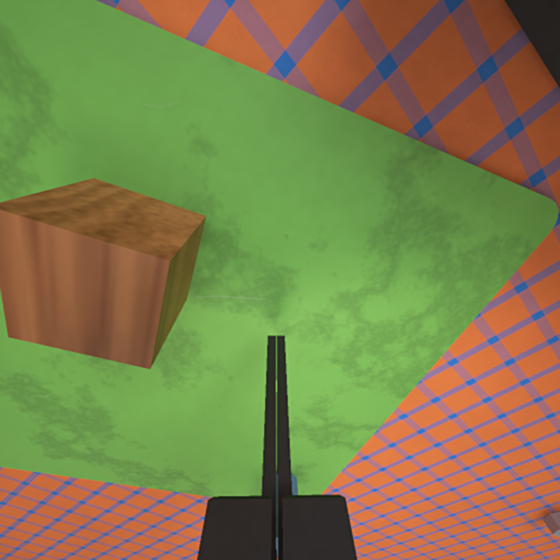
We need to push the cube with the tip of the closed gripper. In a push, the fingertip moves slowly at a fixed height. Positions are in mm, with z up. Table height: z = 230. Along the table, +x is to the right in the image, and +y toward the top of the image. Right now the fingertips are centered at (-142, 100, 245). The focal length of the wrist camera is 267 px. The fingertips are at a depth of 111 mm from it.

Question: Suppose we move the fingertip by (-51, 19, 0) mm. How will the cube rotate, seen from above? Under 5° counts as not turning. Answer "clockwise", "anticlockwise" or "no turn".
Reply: clockwise
